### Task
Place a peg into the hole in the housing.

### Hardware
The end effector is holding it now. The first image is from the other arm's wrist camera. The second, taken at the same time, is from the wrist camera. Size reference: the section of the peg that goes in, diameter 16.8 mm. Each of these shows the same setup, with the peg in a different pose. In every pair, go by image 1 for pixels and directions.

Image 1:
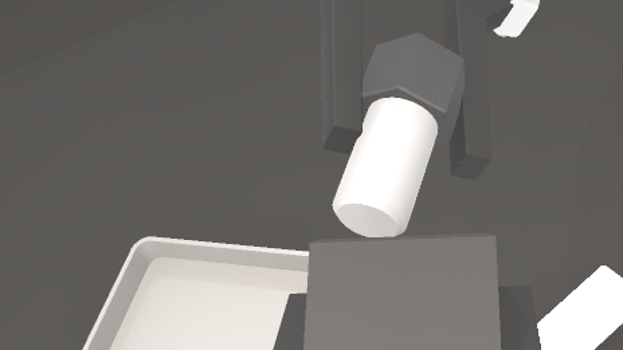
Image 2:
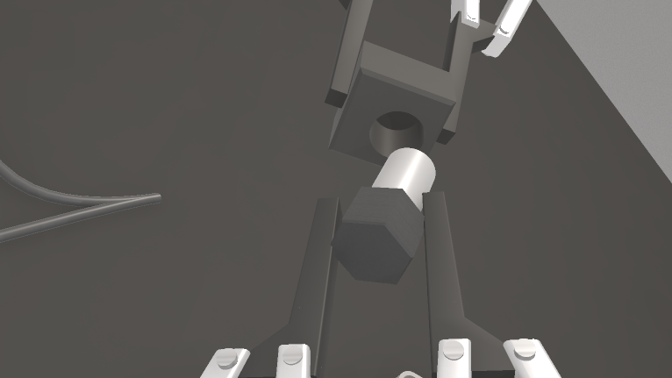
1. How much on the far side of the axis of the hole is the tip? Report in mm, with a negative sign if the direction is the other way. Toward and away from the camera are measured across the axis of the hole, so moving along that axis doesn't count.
+2.6
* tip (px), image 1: (367, 221)
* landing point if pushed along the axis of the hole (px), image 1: (366, 279)
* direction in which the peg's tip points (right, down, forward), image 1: [-0.27, 0.84, -0.47]

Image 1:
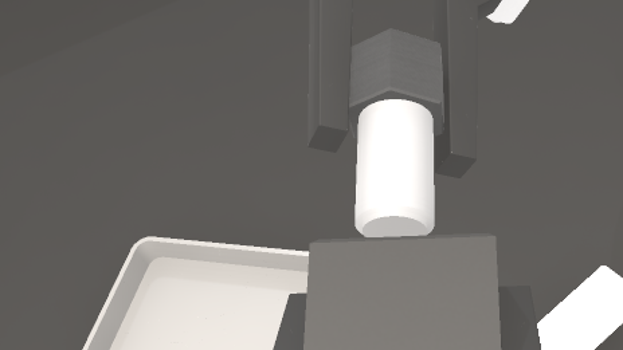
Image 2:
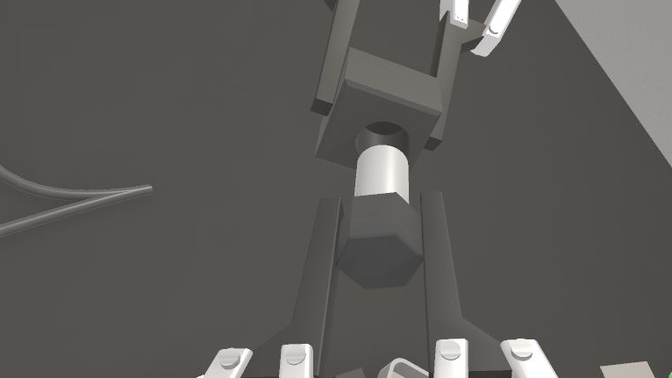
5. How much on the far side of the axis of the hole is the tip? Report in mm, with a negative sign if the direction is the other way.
0.0
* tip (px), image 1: (394, 231)
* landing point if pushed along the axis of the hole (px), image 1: (394, 275)
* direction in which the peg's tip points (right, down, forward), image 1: [0.00, 0.90, -0.43]

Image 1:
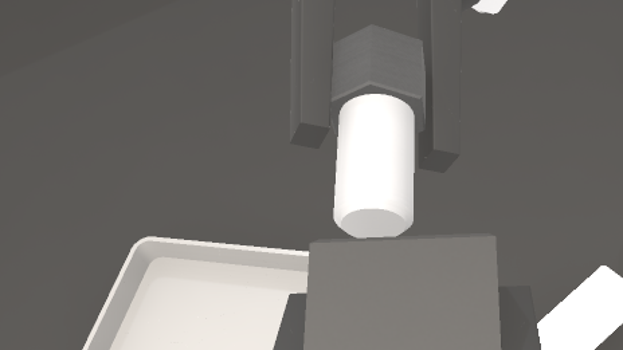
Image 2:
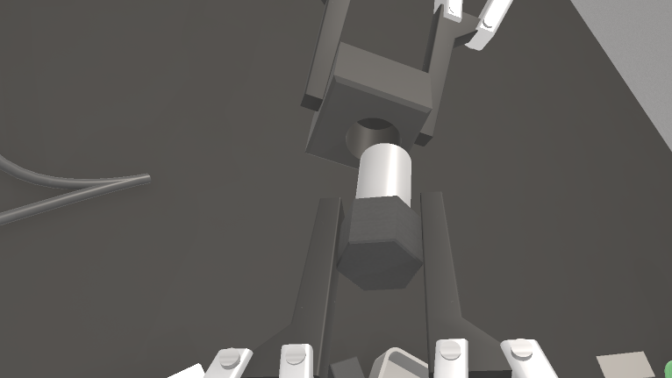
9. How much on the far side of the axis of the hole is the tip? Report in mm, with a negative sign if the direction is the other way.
-1.5
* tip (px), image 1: (373, 224)
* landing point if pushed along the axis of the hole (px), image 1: (372, 271)
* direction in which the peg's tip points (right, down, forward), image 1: [-0.01, 0.88, -0.47]

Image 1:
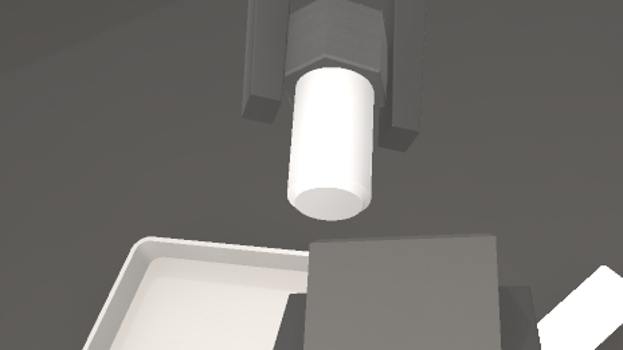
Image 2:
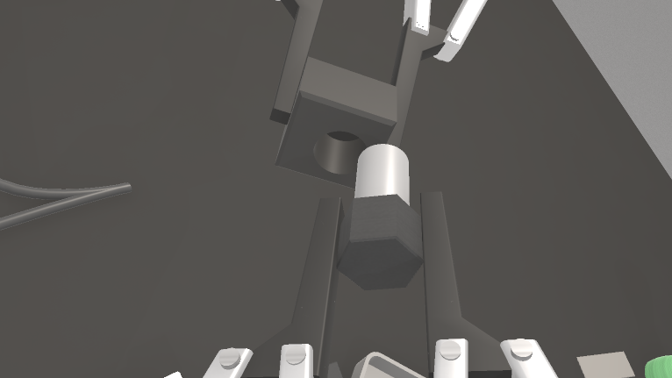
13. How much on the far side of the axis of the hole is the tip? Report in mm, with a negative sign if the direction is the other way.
-8.9
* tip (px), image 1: (328, 204)
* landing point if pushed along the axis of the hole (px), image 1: (326, 254)
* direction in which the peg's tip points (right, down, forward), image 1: [0.00, 0.90, -0.44]

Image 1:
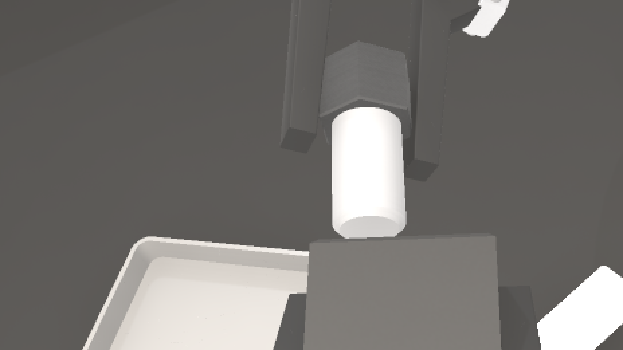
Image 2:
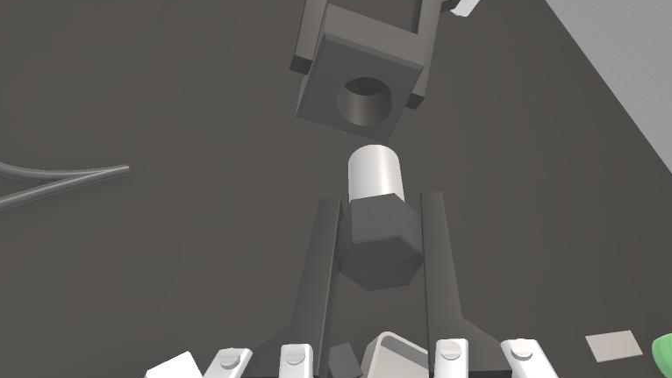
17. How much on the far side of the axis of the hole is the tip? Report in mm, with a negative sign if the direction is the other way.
+11.9
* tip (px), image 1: (369, 229)
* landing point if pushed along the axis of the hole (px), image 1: (367, 297)
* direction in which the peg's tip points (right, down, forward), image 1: [0.05, 0.90, -0.43]

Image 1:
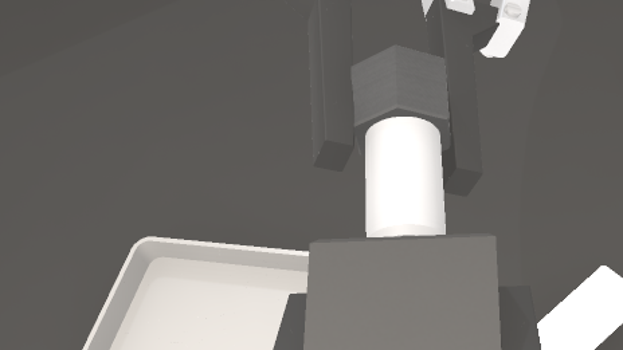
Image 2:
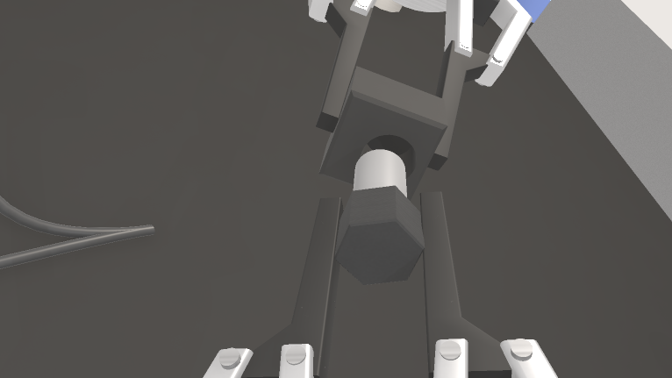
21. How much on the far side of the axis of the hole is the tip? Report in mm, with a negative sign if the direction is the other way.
+0.8
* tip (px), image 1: (406, 249)
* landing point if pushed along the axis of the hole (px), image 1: (406, 276)
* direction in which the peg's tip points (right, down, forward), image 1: [0.03, 0.90, -0.44]
